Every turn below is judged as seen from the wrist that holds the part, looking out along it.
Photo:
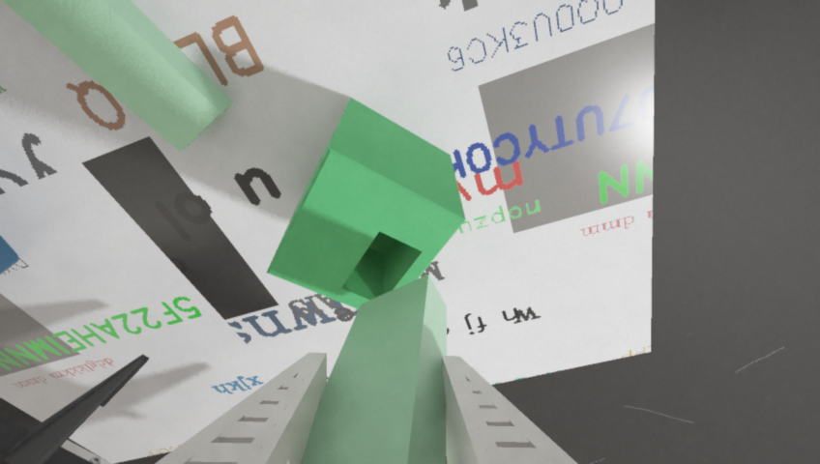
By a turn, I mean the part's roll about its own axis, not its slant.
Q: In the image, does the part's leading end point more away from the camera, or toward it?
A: away
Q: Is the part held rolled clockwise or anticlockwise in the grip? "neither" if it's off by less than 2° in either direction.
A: anticlockwise
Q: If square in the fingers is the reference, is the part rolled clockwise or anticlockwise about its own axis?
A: anticlockwise
